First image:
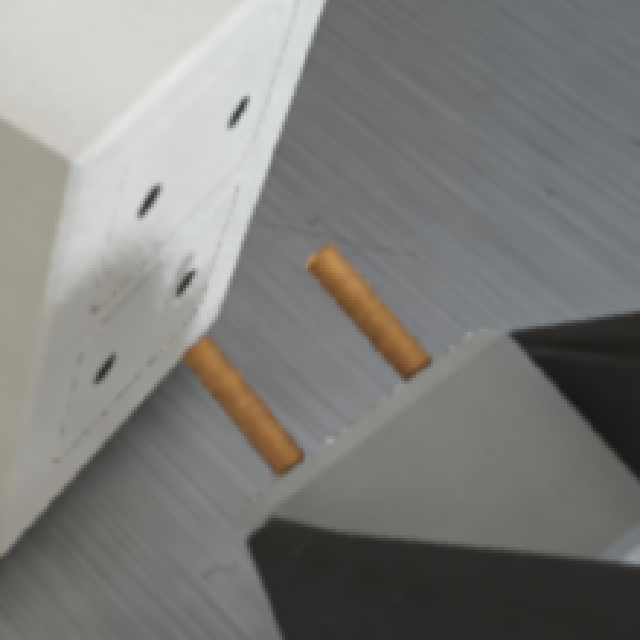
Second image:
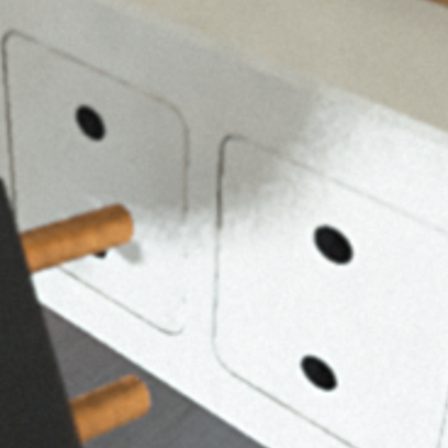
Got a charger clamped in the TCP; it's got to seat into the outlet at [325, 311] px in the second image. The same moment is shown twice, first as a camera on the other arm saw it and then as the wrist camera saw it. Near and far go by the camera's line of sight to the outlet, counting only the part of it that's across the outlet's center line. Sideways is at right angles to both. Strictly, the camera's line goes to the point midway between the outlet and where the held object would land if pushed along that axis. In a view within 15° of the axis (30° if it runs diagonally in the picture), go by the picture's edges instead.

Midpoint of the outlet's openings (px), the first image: (195, 155)
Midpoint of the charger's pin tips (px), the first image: (256, 298)
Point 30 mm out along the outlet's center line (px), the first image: (431, 295)
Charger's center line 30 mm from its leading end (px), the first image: (428, 505)
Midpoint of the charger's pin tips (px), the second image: (132, 308)
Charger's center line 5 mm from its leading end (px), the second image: (94, 322)
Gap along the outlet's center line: 12.3 mm
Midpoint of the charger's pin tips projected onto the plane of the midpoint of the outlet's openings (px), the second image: (198, 244)
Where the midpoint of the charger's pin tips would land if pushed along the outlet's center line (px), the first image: (170, 245)
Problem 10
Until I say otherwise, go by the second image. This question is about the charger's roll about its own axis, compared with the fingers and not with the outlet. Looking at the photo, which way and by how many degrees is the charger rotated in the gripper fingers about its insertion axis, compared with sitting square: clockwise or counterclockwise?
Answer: counterclockwise, 21°
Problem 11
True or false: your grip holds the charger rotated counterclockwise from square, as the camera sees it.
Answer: True
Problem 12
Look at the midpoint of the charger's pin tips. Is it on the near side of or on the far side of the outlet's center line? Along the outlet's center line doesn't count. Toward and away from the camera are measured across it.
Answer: Far side
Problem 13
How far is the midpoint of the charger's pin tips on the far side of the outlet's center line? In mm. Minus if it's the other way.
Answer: +7.8
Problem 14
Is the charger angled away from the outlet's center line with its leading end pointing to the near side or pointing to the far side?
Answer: Far side
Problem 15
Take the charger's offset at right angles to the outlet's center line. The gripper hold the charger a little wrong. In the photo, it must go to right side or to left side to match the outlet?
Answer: Right side
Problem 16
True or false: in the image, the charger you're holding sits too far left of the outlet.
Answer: True
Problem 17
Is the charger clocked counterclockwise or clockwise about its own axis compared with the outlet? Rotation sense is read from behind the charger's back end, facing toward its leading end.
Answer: Counterclockwise
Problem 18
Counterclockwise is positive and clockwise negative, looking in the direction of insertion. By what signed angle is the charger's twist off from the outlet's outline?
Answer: +21°
